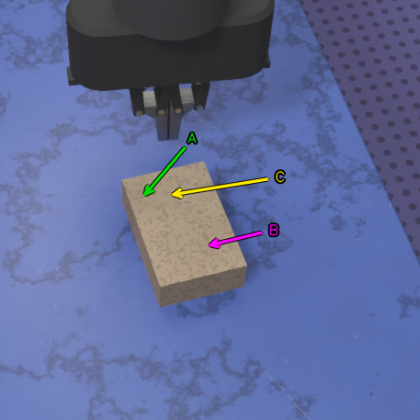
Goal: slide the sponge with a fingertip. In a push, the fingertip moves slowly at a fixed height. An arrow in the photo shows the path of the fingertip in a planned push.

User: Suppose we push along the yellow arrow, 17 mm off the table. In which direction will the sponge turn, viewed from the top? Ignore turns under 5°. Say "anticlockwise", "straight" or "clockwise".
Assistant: anticlockwise
